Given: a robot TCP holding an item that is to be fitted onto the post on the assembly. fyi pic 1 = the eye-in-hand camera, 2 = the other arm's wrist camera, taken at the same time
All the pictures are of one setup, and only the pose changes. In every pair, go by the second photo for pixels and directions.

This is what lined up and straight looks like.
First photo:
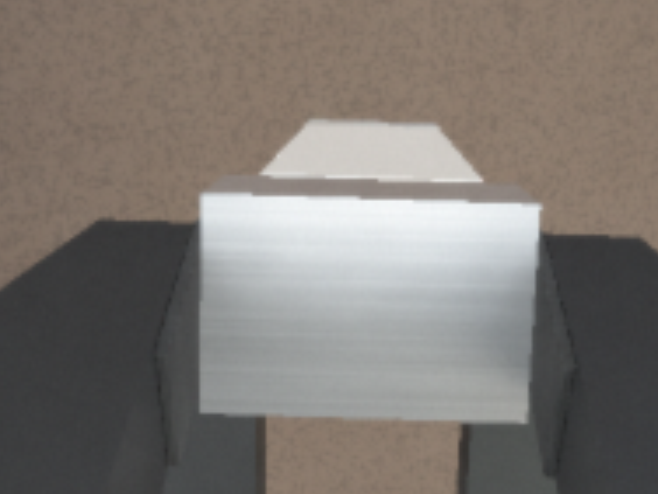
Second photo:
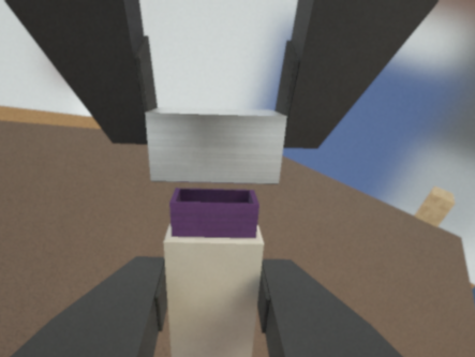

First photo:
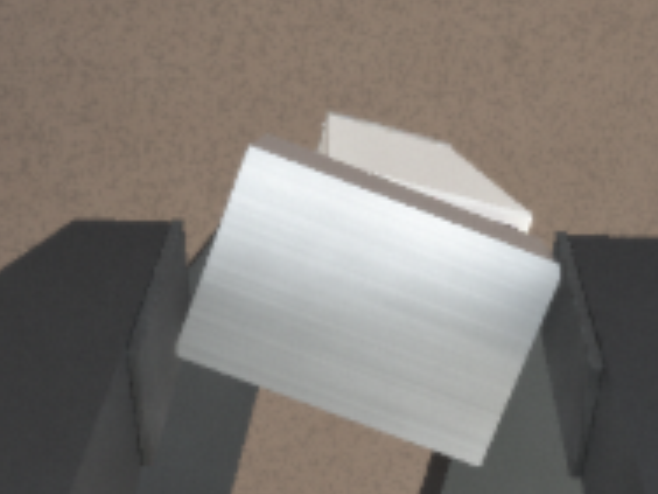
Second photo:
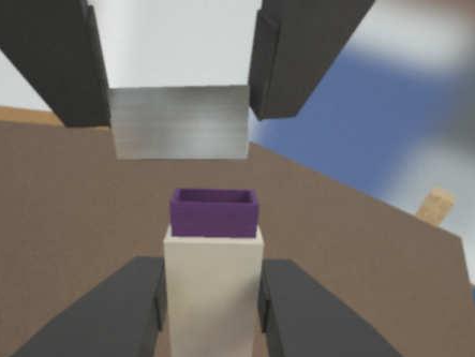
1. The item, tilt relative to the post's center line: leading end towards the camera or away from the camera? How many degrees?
0 degrees
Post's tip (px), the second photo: (214, 195)
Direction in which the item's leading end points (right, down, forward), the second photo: [0.02, 0.87, 0.49]

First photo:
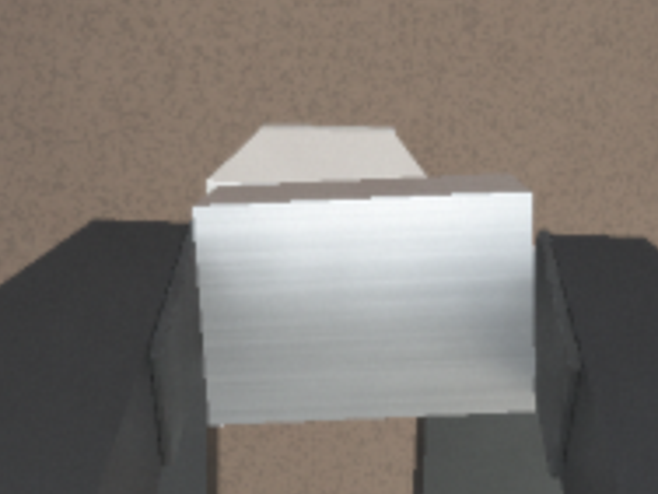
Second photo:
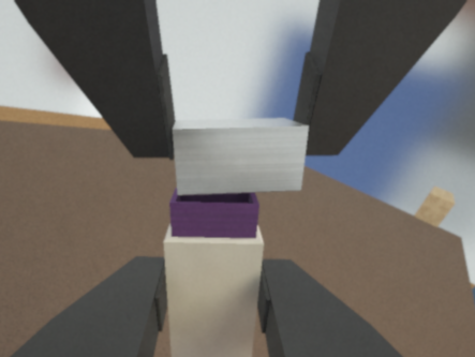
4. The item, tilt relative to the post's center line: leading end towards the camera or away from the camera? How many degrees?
0 degrees
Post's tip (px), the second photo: (214, 195)
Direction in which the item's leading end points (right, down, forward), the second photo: [0.01, 0.87, 0.48]

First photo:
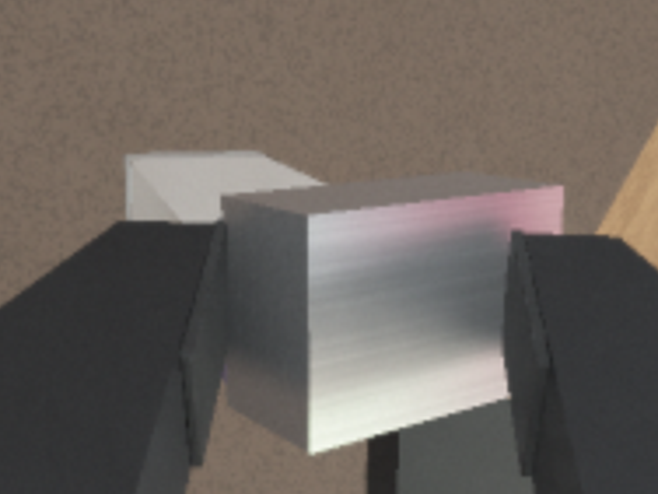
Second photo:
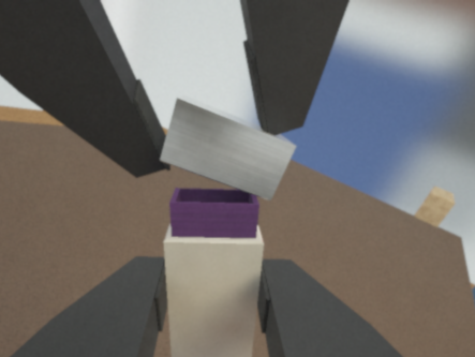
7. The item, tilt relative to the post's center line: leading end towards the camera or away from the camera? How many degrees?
0 degrees
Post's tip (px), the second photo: (214, 195)
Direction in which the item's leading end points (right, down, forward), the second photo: [-0.35, 0.82, 0.45]
